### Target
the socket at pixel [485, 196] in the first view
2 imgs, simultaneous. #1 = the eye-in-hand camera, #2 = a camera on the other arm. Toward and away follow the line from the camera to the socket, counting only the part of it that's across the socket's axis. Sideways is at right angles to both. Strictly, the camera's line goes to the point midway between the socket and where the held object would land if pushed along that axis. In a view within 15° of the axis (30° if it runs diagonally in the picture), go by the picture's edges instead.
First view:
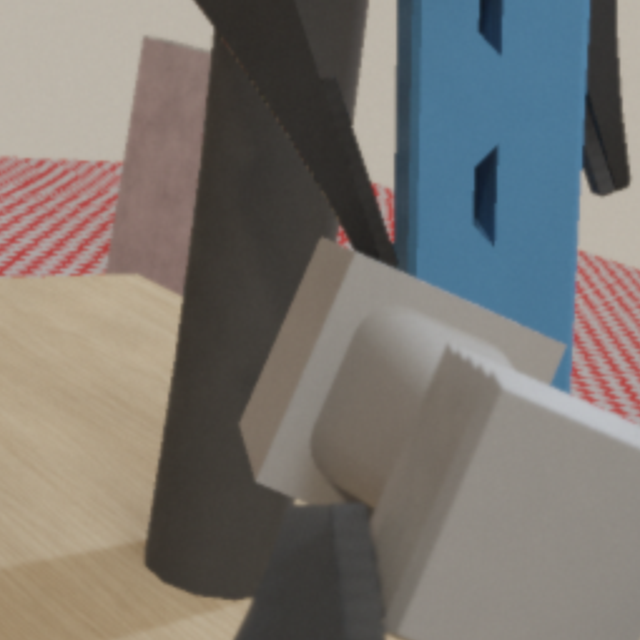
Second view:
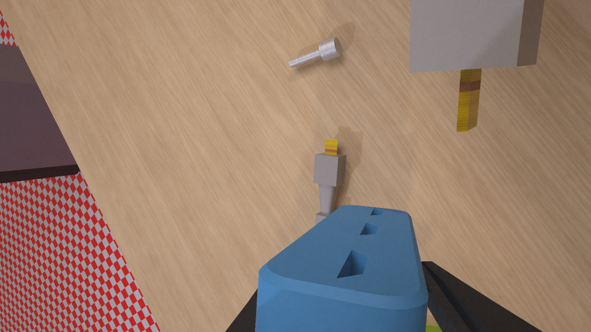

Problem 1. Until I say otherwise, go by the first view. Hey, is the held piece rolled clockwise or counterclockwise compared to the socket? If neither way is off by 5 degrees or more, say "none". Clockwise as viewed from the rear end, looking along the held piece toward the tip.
Clockwise

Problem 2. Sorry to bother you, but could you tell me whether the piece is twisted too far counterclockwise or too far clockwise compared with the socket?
Clockwise

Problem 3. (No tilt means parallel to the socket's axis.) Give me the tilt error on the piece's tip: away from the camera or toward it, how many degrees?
Away from the camera, 13°

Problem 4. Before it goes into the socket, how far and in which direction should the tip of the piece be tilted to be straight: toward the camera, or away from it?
13° toward the camera

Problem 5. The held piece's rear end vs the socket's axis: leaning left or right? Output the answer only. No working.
Right

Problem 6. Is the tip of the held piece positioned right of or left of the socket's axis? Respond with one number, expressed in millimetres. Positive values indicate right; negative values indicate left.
-22.0

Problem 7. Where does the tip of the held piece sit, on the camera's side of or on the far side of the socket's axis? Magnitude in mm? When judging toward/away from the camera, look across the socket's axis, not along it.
2.3 mm to the far side

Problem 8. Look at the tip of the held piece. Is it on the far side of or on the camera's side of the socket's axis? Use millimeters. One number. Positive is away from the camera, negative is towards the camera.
2.3
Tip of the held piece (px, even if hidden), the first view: (350, 350)
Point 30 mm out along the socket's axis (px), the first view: (538, 275)
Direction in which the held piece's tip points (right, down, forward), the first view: [-0.07, 0.02, 1.00]
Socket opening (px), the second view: (370, 229)
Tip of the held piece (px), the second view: (468, 128)
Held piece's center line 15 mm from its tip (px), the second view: (473, 59)
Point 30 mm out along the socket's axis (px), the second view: (380, 91)
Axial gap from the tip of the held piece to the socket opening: 23.8 mm
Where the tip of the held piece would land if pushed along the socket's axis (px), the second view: (459, 230)
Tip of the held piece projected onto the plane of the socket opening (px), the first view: (333, 278)
